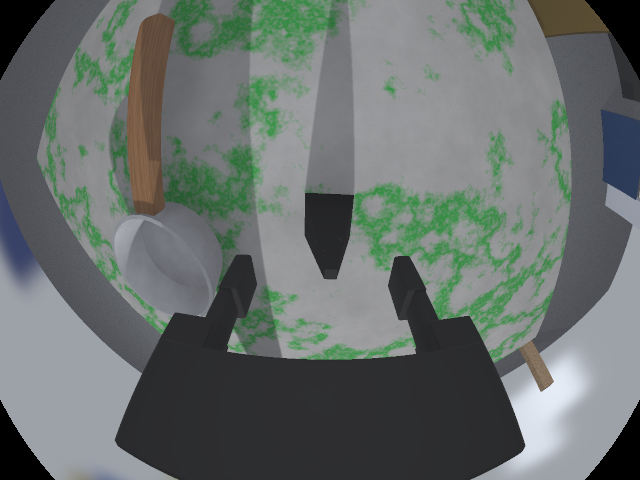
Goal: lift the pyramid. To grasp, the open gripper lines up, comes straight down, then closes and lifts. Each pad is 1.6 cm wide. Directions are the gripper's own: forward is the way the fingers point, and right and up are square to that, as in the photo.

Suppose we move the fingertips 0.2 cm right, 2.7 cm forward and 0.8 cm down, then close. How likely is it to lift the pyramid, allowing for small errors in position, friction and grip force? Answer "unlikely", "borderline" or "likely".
likely

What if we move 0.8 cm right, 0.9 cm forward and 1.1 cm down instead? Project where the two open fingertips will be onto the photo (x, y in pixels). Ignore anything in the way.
(276, 277) and (396, 277)

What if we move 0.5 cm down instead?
(256, 278) and (388, 279)
